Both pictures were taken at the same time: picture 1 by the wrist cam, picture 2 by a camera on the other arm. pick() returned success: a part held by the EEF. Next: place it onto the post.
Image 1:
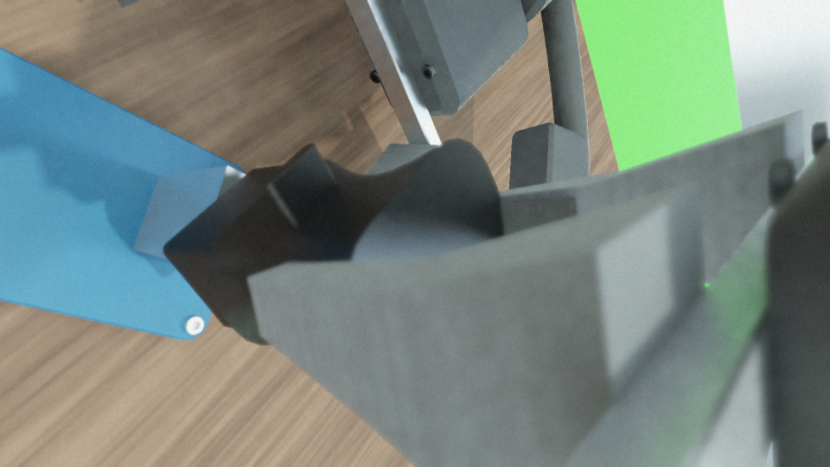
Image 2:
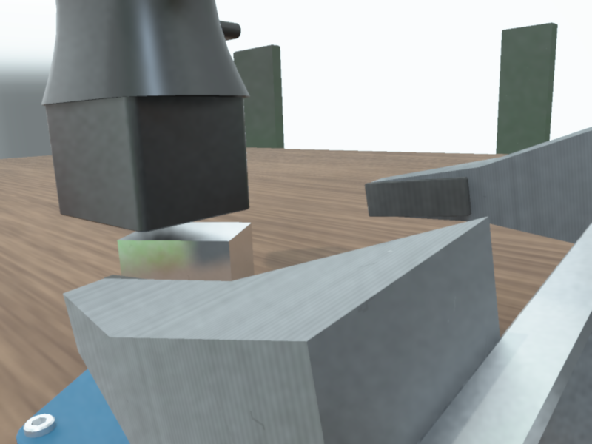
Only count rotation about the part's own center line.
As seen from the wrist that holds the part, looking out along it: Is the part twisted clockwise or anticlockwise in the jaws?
Anticlockwise
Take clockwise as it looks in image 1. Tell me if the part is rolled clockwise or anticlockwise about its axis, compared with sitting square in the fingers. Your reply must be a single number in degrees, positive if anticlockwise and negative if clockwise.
+25
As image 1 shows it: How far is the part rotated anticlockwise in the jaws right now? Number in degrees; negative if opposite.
+25
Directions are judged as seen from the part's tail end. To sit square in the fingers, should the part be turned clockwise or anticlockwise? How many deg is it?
25 degrees clockwise
